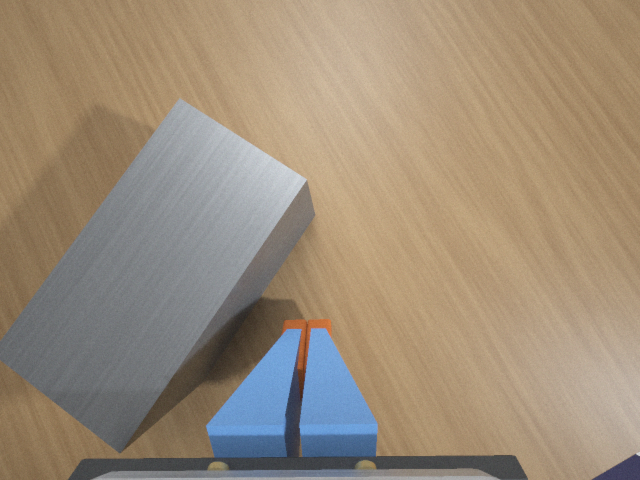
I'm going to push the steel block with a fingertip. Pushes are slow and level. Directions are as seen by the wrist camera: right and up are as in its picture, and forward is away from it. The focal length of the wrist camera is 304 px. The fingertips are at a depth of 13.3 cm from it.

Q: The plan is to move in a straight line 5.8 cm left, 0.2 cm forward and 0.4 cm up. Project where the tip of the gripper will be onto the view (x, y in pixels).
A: [177, 324]

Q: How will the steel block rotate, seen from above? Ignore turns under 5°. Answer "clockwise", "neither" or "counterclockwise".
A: clockwise

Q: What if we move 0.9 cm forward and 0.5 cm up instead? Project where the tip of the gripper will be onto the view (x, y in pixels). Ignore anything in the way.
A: [309, 317]

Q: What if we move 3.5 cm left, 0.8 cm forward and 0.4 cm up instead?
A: [233, 320]

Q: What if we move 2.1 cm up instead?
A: [308, 287]

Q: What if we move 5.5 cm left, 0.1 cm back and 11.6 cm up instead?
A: [180, 68]

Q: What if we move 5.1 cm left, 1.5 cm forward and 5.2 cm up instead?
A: [204, 217]
